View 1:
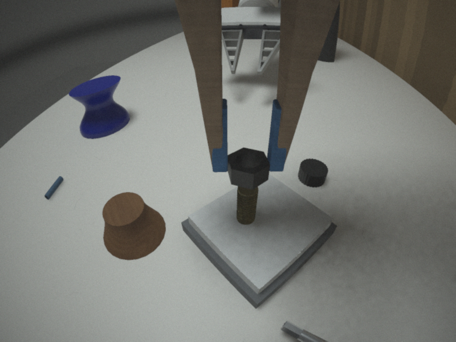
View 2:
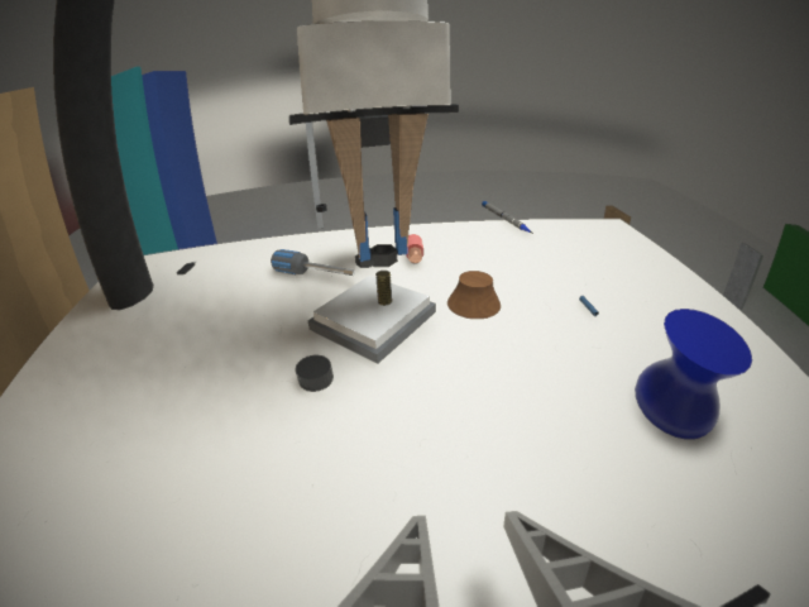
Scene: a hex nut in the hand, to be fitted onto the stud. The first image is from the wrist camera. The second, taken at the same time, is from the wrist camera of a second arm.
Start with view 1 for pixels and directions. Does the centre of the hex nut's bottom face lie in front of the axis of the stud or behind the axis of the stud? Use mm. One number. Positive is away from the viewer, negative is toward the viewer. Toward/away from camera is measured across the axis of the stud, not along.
-0.4
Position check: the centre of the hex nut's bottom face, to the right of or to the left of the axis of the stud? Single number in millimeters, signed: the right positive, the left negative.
-0.7
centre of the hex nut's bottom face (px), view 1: (247, 175)
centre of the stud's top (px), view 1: (248, 188)
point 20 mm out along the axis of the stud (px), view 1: (250, 158)
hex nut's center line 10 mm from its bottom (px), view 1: (248, 160)
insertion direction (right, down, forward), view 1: [0.00, 0.76, 0.64]
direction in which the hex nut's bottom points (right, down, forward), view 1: [0.00, 0.76, 0.64]
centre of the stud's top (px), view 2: (383, 273)
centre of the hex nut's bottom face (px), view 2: (383, 261)
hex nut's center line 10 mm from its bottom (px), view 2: (382, 249)
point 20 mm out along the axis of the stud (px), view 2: (381, 249)
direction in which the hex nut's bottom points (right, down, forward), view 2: [0.03, 0.84, 0.54]
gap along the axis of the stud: 9.5 mm
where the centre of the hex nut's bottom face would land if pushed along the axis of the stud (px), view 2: (384, 272)
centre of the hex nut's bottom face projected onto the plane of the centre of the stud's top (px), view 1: (246, 188)
